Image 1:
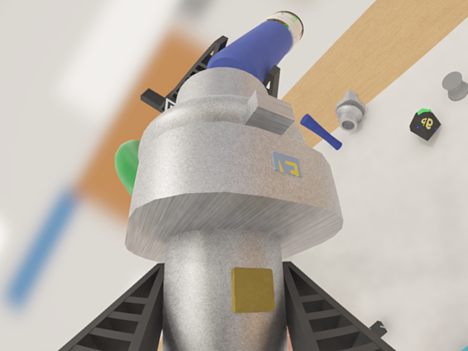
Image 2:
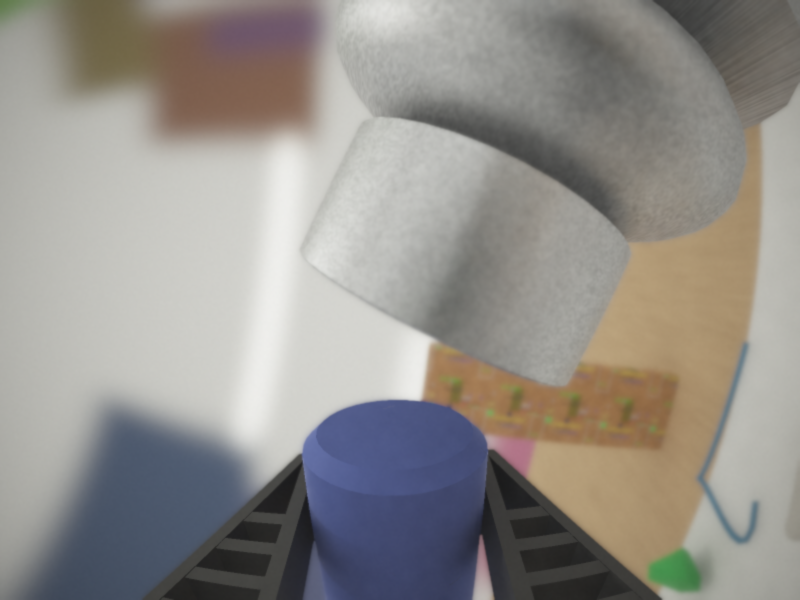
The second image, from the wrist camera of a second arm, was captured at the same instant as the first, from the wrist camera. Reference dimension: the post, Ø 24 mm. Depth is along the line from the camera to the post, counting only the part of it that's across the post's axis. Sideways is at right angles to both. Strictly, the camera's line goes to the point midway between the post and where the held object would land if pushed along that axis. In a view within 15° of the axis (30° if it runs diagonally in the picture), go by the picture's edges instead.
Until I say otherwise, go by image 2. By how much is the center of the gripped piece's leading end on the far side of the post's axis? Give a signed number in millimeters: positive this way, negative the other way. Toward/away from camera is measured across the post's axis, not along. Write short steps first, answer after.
Image 2: leading end at [435, 313], post at [394, 428]
Image 1: leading end at [222, 105], post at [229, 79]
Let g be the gap along the axis, d the offset away from image 2's camera, and s the offset to the right in image 2
s ≈ 5.1 mm
In image 2 it looks 13.1 mm out along the axis: 0.89 g + 0.45 d - 0.02 s = 13.1
In image 1 it looks 8.5 mm out along the axis: 0.6 g - 0.77 d - 0.22 s = 8.5
Solving: g = 15.2 mm, d = -0.7 mm
Answer: -0.7

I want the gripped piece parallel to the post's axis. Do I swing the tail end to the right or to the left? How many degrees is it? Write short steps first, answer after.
Leading end at [435, 313]
30 mm back along its center line: [541, 93]
If it were straight, that would be at [429, 60]
The difference has a component of 112.5 px to the right
At about 8.25 px/mm, that's 112.5 / 8.25 = 13.6 mm
Its tail end leans asin(13.6 / 30) = 27° that way, so its leading end points to the left
Answer: Left, 27°

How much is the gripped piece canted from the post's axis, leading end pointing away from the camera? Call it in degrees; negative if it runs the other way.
-3
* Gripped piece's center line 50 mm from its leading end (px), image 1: [223, 238]
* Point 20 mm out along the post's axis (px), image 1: [205, 103]
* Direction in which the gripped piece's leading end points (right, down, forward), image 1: [-0.03, -0.85, 0.53]
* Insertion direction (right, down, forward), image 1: [0.41, -0.70, 0.59]
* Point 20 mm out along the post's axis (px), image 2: [390, 271]
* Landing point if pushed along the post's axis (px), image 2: [434, 430]
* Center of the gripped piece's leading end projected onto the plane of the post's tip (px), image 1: [239, 86]
